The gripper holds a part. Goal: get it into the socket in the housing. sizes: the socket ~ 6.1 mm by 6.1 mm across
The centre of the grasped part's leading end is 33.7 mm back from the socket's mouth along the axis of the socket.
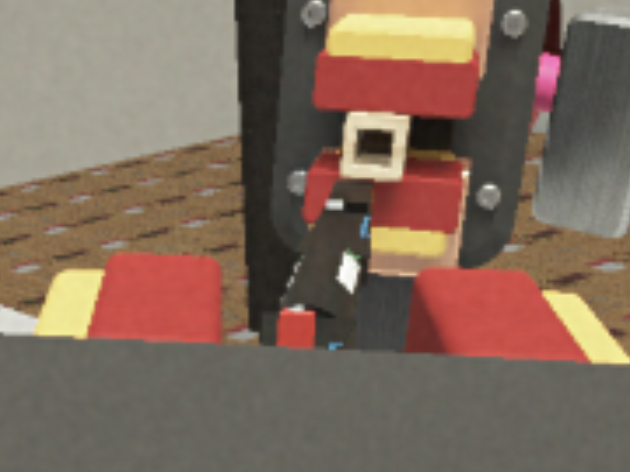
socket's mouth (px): x=373, y=148
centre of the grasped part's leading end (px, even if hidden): x=353, y=198
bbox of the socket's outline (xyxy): [353, 128, 394, 168]
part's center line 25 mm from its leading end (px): x=341, y=235
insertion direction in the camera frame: [0.24, -0.39, 0.89]
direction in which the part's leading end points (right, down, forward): [0.23, -0.40, 0.89]
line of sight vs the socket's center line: 10 degrees
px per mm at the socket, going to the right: 6.0
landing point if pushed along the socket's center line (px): x=369, y=159
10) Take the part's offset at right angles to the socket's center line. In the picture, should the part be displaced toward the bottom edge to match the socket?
No
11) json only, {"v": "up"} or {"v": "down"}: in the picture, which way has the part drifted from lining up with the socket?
{"v": "down"}
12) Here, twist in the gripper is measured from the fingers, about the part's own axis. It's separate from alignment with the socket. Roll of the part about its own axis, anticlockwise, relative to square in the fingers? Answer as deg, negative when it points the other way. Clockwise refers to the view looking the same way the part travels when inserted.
1
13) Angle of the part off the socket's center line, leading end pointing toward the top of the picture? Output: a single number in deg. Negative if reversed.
0
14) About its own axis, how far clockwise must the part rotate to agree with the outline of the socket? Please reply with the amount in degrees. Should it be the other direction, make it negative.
1
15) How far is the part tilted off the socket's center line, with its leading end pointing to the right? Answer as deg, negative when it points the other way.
-1
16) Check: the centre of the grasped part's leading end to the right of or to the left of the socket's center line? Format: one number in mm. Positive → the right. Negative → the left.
-1
